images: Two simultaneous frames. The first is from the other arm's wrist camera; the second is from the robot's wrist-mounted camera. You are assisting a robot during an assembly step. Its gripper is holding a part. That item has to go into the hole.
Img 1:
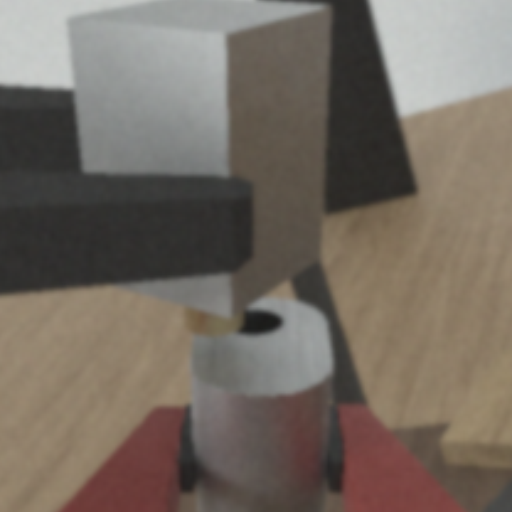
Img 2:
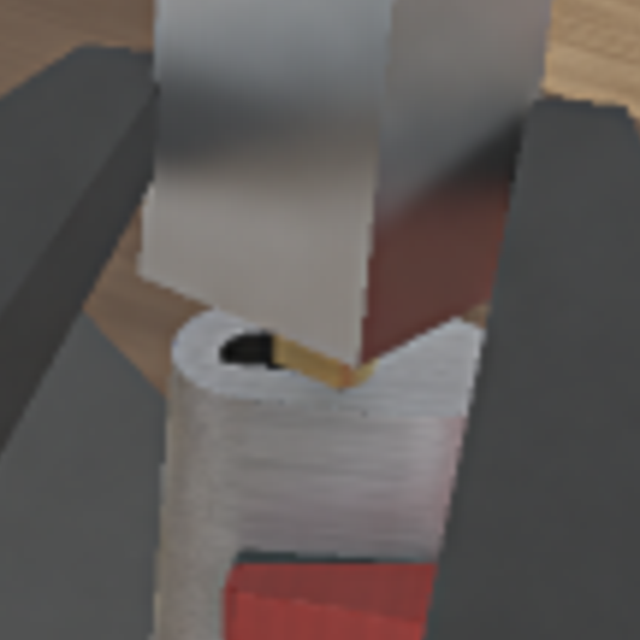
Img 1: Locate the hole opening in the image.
(253,321)

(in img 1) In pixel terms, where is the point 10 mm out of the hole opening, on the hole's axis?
(252,251)

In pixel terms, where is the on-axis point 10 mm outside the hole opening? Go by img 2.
(281,241)

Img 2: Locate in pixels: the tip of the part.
(325,367)

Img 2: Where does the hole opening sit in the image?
(272,354)

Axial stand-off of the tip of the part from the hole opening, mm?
2.1 mm

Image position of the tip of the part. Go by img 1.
(213,323)

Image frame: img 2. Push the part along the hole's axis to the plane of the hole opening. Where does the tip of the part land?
(323,390)

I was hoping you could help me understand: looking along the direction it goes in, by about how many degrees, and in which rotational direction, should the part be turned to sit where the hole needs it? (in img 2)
32° counterclockwise

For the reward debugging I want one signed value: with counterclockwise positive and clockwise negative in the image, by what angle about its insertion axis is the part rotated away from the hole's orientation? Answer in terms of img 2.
-32°

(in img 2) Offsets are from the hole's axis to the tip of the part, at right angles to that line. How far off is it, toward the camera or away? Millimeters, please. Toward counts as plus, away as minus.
+5.7 mm

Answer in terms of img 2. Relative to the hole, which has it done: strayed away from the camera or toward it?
toward

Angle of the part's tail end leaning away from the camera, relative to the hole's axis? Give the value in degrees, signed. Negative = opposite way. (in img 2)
0

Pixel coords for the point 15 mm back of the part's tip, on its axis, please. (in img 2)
(341,191)

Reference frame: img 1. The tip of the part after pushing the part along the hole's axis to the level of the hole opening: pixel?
(213,338)

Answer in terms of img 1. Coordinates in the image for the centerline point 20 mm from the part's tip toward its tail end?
(208,169)

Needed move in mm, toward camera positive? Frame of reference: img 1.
-4.7 mm
